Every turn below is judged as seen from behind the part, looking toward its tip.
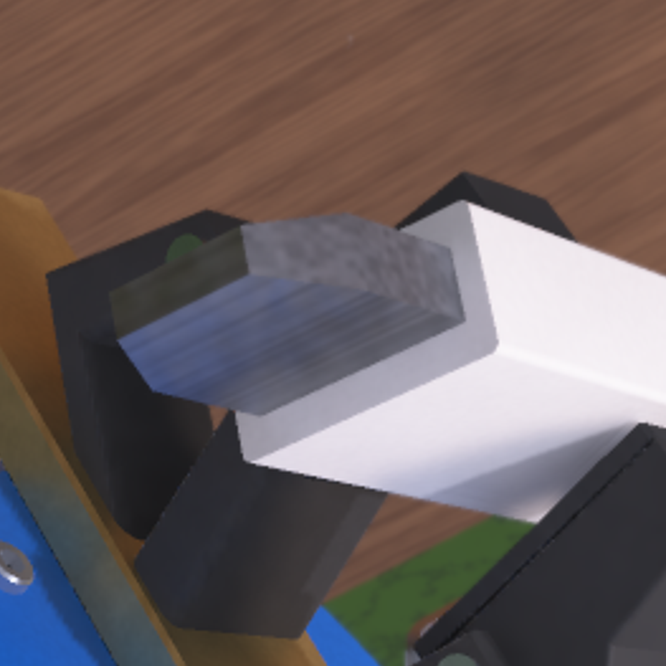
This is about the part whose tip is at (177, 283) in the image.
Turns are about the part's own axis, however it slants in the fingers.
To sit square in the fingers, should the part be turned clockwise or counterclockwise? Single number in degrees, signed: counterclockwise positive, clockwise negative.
-22
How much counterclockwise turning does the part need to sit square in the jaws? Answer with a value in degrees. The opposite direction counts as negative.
-22
